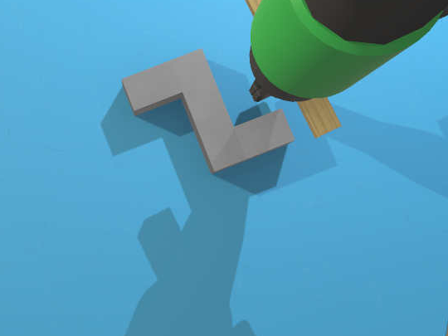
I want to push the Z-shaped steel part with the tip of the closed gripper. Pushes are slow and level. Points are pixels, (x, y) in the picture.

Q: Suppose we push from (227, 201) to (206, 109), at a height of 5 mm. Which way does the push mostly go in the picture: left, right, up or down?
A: up

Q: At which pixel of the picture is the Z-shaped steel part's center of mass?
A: (206, 112)

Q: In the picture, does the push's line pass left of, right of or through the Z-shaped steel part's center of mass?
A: Through it

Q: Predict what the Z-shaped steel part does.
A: It slides along with almost no turn.
